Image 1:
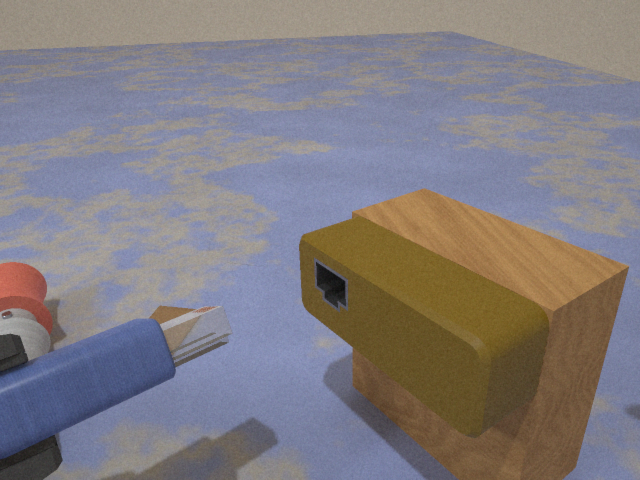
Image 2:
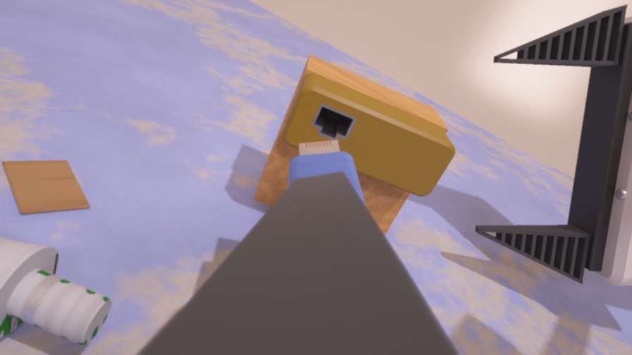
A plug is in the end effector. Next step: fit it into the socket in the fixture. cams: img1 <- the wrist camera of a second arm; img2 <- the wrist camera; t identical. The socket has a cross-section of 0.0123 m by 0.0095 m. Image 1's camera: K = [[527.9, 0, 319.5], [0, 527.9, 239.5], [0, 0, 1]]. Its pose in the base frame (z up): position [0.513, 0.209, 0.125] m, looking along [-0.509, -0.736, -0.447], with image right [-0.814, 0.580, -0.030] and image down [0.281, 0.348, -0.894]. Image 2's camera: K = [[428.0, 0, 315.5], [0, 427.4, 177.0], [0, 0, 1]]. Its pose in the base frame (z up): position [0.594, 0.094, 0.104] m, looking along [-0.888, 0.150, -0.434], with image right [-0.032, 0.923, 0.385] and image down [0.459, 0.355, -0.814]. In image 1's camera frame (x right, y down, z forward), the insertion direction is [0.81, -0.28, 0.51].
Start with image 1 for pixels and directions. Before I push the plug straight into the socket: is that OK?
No. Tilt the plug's tail end 4° farther from the camera, pivoting on its tip. Twist it 27° clockwise, as seen from its tail end. Move the plug 2.0 mm down in the image and 4.3 mm closer to the camera. Then slide it straight in.
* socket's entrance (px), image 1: (330, 283)
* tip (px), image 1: (217, 319)
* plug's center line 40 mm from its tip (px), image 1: (31, 400)
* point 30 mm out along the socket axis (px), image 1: (222, 327)
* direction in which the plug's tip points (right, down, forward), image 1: [0.77, -0.29, 0.57]
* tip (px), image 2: (319, 151)
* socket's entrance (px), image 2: (333, 121)
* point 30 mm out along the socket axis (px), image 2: (334, 155)
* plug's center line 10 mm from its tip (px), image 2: (320, 166)
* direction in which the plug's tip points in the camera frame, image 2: [-0.04, -0.47, 0.88]
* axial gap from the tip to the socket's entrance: 29.0 mm
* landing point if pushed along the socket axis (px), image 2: (321, 119)
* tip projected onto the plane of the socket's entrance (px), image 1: (320, 279)
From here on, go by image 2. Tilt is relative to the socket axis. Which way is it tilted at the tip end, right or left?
left
